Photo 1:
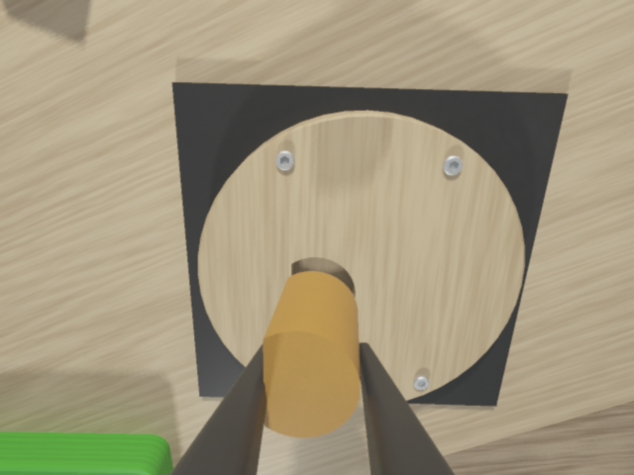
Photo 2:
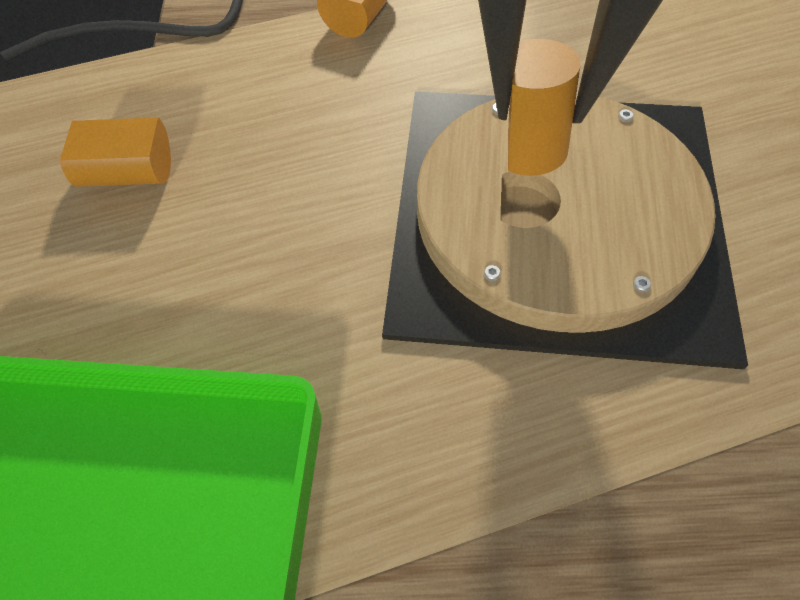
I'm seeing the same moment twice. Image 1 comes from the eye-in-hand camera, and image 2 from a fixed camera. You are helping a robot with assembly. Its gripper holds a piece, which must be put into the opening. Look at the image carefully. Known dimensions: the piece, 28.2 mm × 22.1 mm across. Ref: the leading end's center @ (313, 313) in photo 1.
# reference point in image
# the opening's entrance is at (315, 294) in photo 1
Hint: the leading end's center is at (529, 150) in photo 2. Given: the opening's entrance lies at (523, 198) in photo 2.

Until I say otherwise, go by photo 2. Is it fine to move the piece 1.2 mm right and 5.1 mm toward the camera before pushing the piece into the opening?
No. Tilt the piece's rear end 5 degrees right and 5 degrees toward the camera, pivoting on its leading end. Then make that move, and push it straight in.
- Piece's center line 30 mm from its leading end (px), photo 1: (302, 368)
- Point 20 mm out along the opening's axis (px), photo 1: (314, 324)
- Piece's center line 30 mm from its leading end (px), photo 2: (535, 81)
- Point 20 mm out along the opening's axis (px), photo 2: (530, 163)
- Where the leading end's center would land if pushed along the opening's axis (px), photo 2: (522, 188)
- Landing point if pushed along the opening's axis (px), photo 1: (314, 281)
